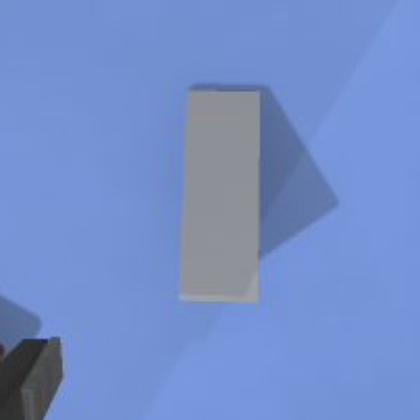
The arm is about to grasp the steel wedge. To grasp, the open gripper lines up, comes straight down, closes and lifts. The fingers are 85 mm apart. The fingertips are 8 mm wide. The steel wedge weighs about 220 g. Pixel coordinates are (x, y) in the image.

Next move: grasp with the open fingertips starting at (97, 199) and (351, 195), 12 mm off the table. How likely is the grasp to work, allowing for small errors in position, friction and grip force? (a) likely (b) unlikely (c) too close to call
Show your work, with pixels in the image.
Way in: clear.
The fingers overlap it by 10 mm from their tips.
Width at the pads: 24 mm
Once gripped, the pads press on it head-on.
Weight: about 220 g
Center of mass: (220, 211), 5 mm horizontally from the middle of where it's gripped
The pads can hold that.
Answer: a
